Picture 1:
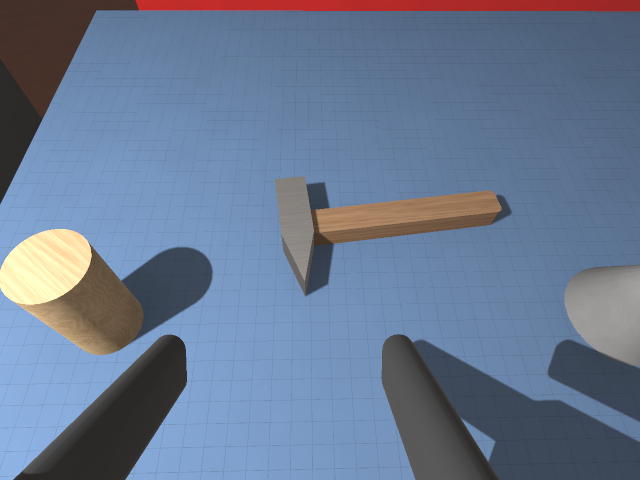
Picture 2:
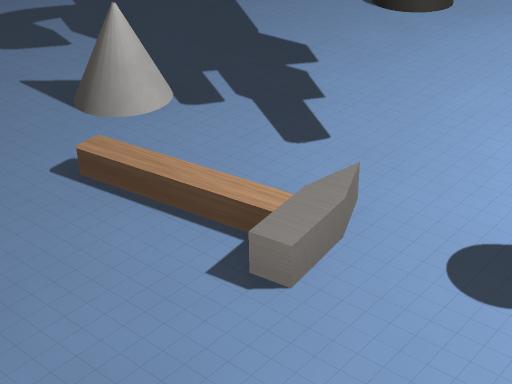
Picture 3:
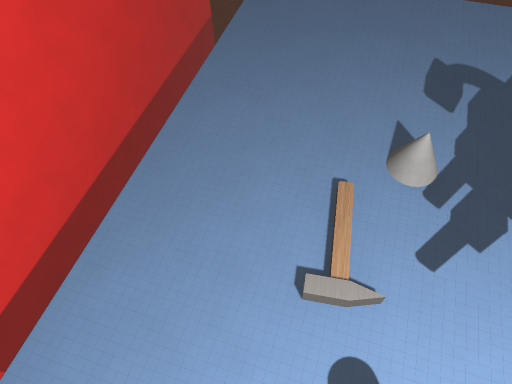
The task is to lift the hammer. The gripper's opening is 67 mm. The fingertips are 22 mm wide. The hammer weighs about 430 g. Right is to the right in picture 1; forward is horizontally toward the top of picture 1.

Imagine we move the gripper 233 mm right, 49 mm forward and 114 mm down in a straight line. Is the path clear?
Yes.
